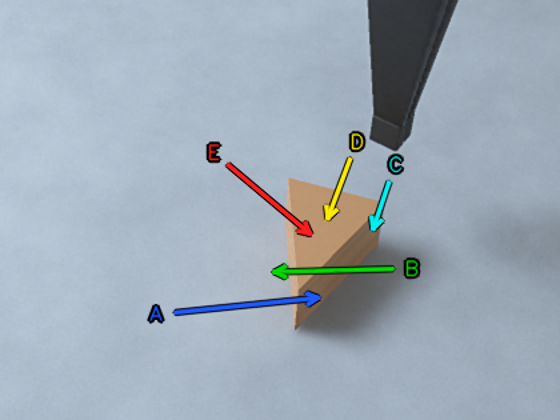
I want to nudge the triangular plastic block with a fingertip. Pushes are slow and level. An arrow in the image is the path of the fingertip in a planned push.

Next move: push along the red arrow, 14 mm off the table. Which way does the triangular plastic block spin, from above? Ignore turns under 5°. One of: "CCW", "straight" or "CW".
CW
